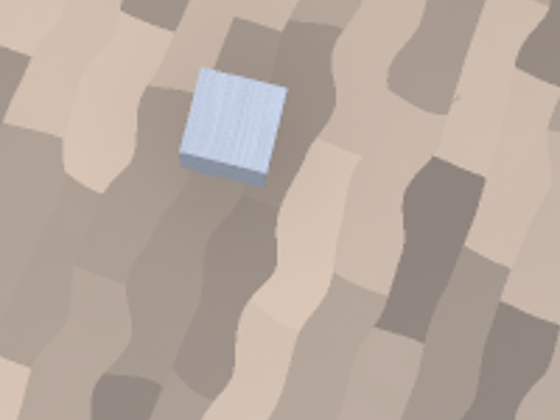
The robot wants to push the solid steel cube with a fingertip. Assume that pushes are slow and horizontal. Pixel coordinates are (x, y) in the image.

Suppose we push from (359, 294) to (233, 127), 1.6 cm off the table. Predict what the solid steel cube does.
It slides, and turns clockwise by about 10° (seen from above).
